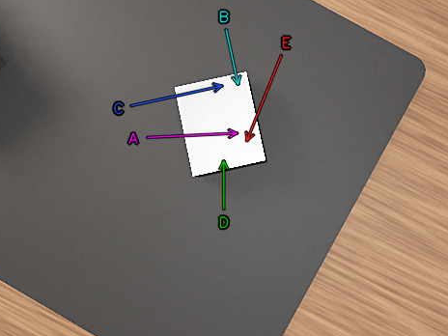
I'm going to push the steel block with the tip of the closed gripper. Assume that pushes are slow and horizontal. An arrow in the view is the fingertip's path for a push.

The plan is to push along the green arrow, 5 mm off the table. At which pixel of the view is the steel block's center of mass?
(222, 126)

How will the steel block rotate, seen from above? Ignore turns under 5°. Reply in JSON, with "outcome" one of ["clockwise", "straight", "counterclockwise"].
{"outcome": "straight"}
